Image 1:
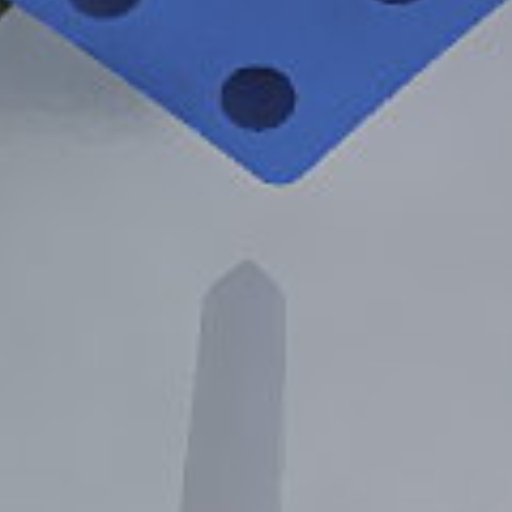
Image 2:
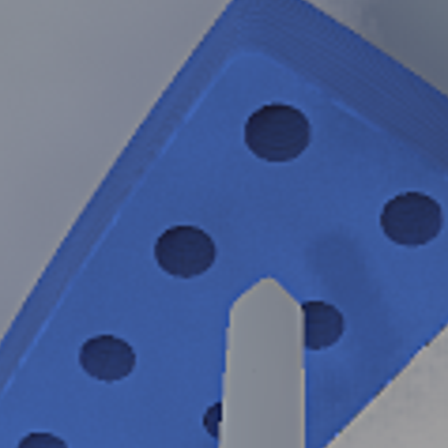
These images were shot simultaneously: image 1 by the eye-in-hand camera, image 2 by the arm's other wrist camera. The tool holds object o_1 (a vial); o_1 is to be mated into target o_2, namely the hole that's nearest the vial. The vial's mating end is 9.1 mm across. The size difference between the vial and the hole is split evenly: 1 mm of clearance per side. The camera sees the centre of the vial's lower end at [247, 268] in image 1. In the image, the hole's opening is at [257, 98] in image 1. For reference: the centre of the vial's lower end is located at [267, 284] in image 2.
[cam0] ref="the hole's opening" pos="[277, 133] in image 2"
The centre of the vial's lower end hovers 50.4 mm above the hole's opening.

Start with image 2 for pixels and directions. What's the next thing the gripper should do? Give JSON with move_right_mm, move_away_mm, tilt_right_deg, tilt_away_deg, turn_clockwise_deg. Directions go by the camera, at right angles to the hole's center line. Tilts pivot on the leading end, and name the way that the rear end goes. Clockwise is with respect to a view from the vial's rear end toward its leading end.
{"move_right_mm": 0.0, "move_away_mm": -0.1, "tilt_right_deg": -1, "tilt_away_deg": 0, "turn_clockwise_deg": 0}
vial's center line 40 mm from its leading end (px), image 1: [231, 497]
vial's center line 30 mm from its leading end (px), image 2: [262, 426]
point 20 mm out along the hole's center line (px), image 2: [274, 183]
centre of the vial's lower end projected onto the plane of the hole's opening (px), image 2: [277, 134]
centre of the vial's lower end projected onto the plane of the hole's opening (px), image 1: [257, 98]
